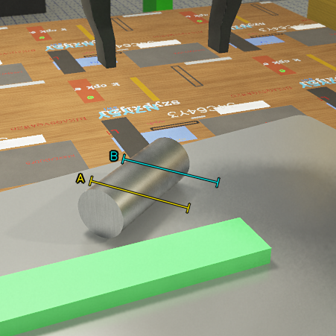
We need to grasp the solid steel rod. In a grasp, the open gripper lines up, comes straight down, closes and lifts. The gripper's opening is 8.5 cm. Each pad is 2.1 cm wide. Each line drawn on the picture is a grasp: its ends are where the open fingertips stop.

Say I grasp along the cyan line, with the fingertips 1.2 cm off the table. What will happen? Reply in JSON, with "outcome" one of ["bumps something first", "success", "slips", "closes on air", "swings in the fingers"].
{"outcome": "swings in the fingers"}
